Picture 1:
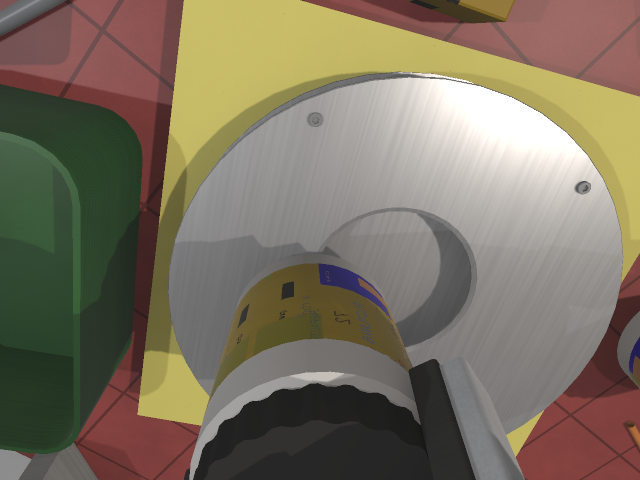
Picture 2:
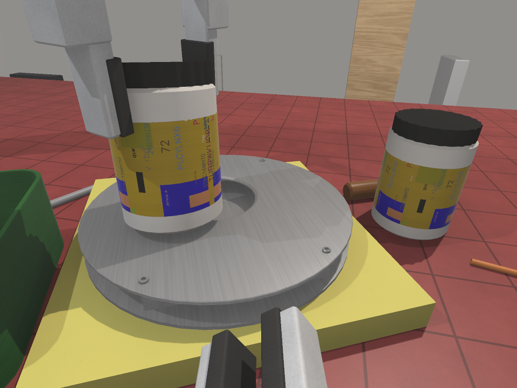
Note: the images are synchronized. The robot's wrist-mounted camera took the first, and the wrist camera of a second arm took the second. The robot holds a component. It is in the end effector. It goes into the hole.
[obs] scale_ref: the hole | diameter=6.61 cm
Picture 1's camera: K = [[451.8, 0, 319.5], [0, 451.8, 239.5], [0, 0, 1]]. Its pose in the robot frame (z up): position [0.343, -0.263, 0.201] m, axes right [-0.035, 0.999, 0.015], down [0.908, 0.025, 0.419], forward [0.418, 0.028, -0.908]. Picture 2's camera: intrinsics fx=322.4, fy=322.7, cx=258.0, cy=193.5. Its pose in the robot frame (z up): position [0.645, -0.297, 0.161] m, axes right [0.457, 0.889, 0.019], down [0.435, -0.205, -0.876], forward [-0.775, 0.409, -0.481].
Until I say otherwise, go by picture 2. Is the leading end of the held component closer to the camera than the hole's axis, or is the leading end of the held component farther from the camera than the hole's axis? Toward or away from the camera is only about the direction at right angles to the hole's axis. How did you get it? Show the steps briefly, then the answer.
Picture 2: leading end at (175, 211), hole at (212, 195)
Picture 1: leading end at (312, 324), hole at (392, 286)
Let g be the gap along the axis, d the offset away from picture 2's camera, and s the offset to the right in picture 2
s ≈ -27.2 mm
In picture 2 it looks -9.6 mm out along the axis: 0.88 g + 0.48 d + 0.03 s = -9.6
In picture 1 it looks 5.6 mm out along the axis: 0.53 g - 0.69 d + 0.49 s = 5.6
Solving: g = 3.5 mm, d = -24.7 mm
So: Closer

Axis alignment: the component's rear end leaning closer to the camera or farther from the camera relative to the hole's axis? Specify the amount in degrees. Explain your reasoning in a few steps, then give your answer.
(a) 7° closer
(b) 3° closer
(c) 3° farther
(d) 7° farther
Leading end at (175, 211)
50 mm back along its center line: (166, 139)
If it were straight, that would be at (166, 141)
The difference has a component of 3.1 px farther from the camera
At about 0.54 px/mm, that's 3.1 / 0.54 = 5.7 mm
Its rear end leans asin(5.7 / 50) = 7° that way, so its leading end points closer to the camera
So: d

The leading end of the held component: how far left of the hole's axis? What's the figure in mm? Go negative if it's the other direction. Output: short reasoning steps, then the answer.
Leading end at (175, 211), hole at (212, 195)
Gap along the axis ≈ 3.6 mm
Pushed straight in, it lands at (175, 216)
Its miss has a component of 38.1 px left
Scale that way ≈ 1.4 px/mm
Offset = 38.1 / 1.4 = 27.2 mm
So: 27.2

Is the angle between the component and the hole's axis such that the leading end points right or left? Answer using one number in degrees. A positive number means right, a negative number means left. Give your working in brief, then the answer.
Leading end at (175, 211)
50 mm back along its center line: (166, 139)
If it were straight, that would be at (166, 141)
The difference has a component of 0.6 px left
At about 1.68 px/mm, that's 0.6 / 1.68 = 0.4 mm
Its rear end leans asin(0.4 / 50) = 0° that way
So: 0
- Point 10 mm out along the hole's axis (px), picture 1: (396, 299)
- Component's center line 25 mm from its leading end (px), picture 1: (313, 357)
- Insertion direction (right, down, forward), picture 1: [-0.02, -0.42, 0.91]
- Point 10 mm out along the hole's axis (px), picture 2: (211, 184)
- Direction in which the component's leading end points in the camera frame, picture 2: [0.01, 0.92, 0.38]
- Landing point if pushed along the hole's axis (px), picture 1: (312, 319)

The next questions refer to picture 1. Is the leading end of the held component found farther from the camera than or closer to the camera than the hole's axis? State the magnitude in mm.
10.7 mm farther
